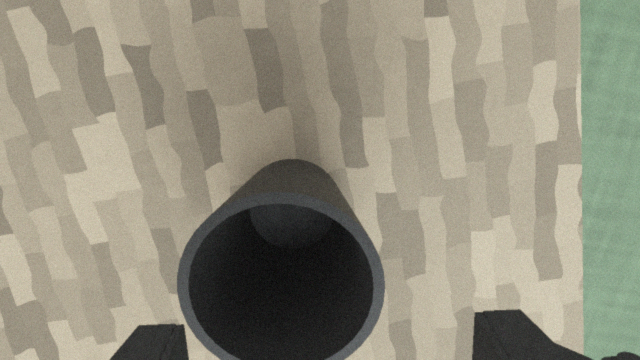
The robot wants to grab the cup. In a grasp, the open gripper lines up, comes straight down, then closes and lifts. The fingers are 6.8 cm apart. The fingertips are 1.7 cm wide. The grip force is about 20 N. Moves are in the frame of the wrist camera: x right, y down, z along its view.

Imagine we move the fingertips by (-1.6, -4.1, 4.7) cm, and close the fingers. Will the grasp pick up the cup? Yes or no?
No
